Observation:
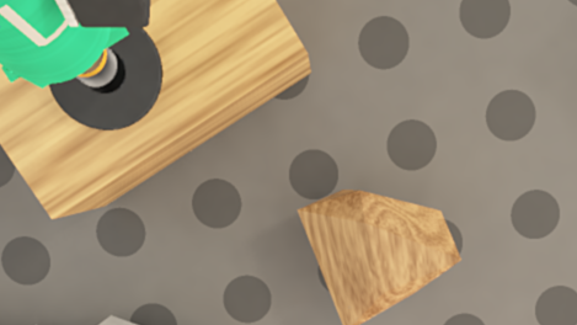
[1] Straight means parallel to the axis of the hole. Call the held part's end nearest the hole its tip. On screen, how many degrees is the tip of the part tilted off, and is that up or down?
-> 9°, down

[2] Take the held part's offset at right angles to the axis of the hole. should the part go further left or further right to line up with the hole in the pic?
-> further left

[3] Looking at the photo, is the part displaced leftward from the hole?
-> No

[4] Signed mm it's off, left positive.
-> -1.5 mm
